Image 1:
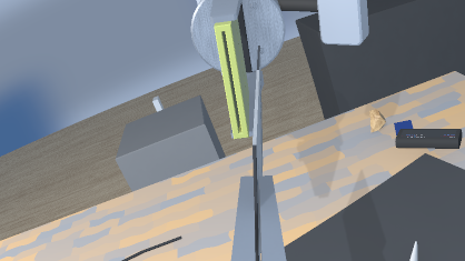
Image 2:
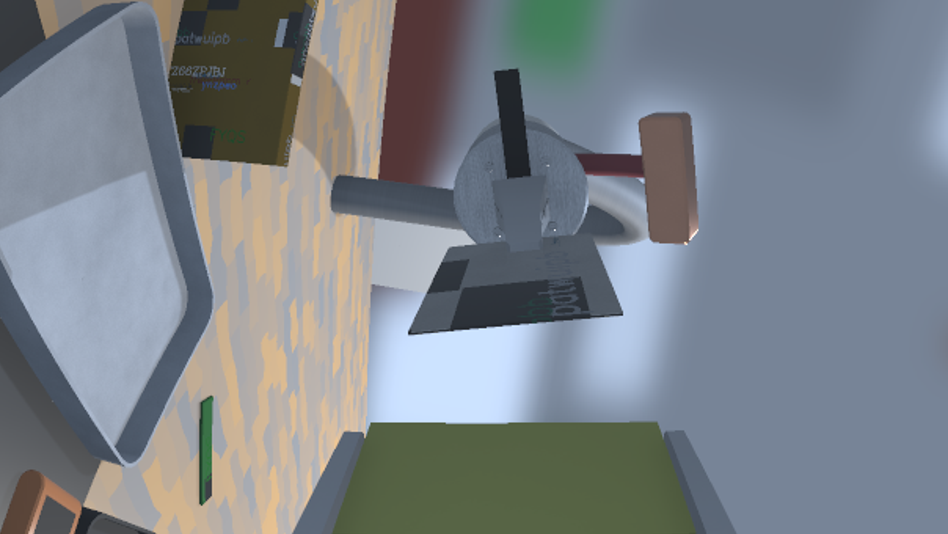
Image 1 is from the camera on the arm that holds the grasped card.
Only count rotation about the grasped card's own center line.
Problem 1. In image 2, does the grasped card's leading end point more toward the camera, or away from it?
toward
